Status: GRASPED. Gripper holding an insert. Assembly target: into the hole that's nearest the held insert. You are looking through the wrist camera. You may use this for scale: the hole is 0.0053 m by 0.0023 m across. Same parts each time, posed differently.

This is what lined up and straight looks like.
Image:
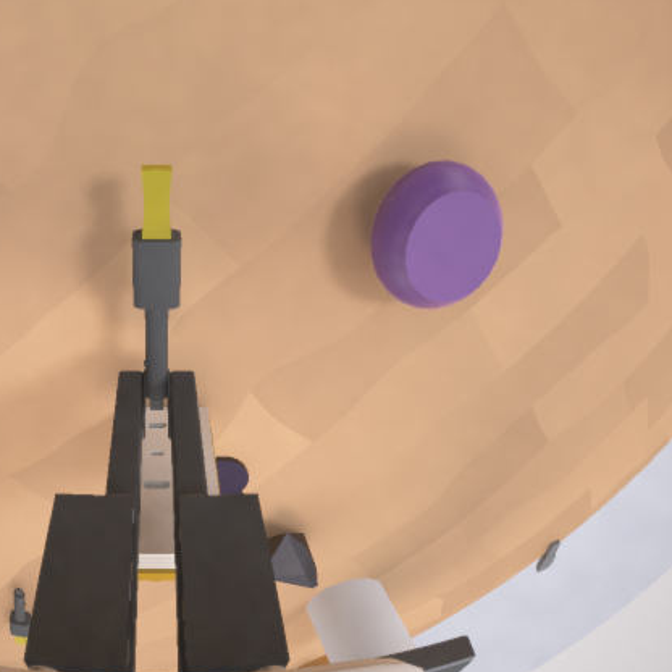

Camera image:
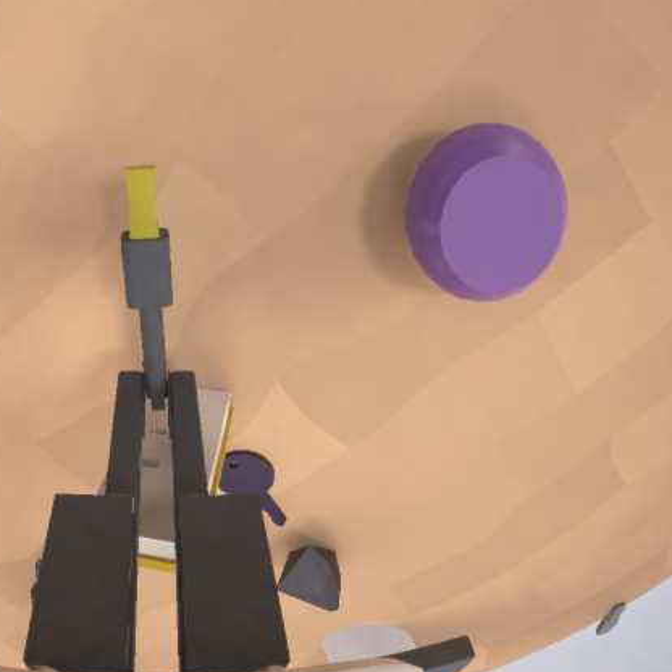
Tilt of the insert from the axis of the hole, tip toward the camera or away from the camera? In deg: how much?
Toward, 1°
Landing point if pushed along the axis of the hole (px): [159, 425]

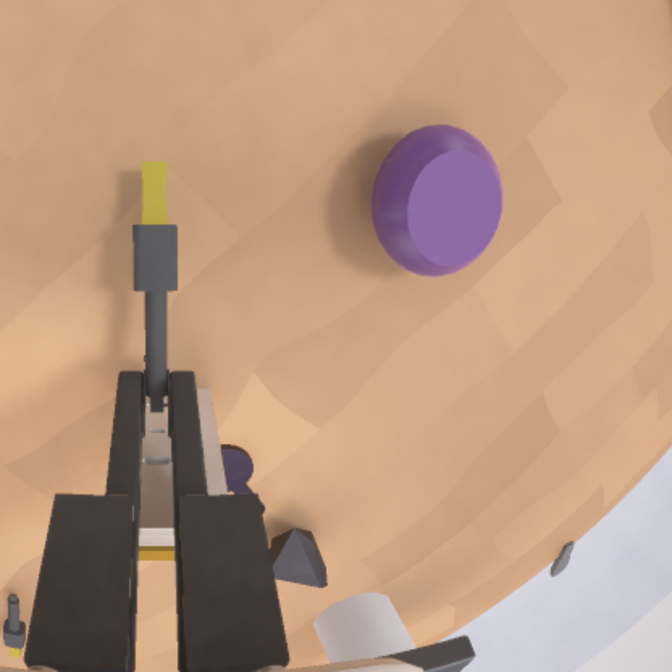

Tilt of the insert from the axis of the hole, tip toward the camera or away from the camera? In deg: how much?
Toward, 14°
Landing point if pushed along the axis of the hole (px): [157, 434]

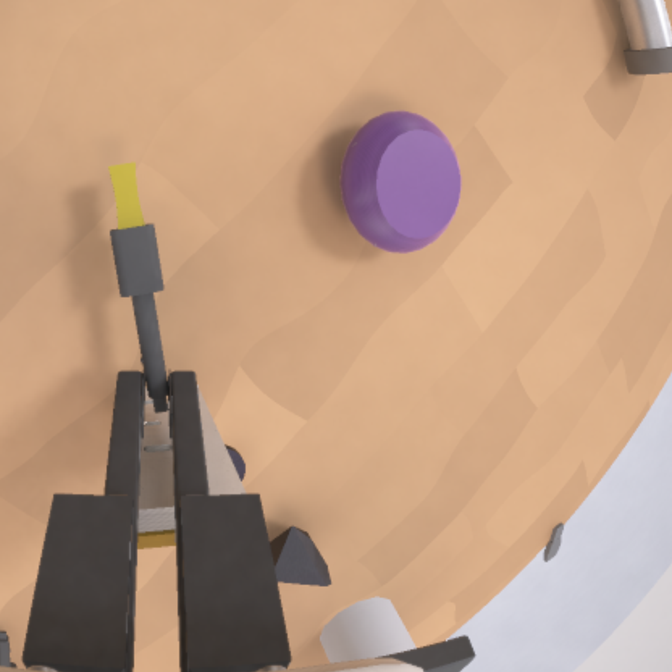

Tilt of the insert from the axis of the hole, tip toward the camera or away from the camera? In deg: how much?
Toward, 5°
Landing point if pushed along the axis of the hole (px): [162, 424]

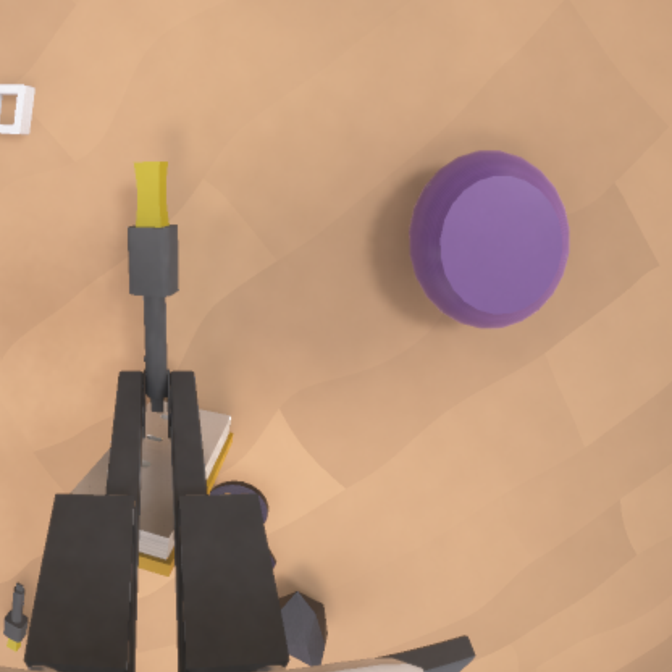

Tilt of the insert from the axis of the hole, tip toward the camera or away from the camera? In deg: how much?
Toward, 2°
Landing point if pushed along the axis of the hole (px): [155, 436]

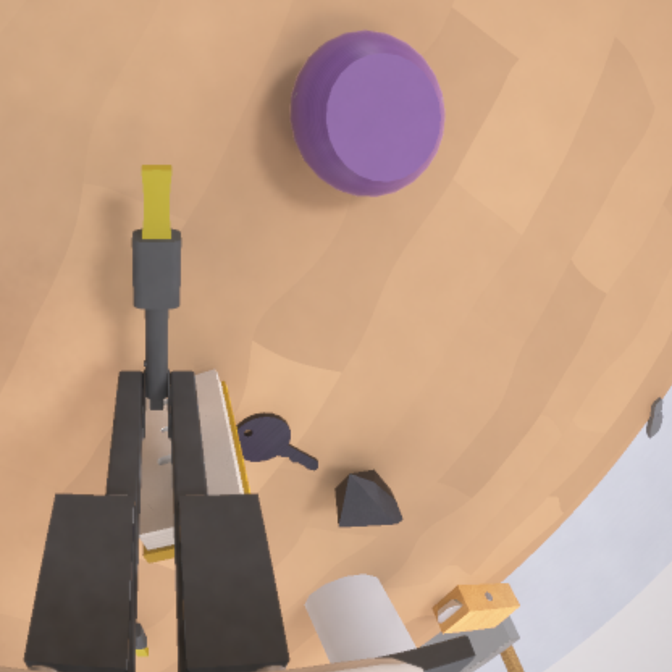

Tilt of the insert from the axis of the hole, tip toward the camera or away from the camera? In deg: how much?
Away, 6°
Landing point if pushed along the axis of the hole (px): [168, 433]

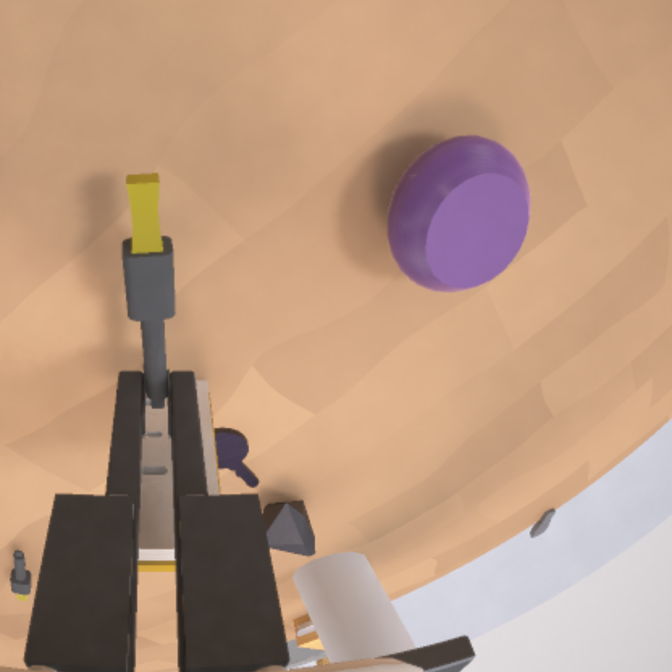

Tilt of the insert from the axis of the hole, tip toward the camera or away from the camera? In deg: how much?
0°
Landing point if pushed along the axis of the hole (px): [158, 426]
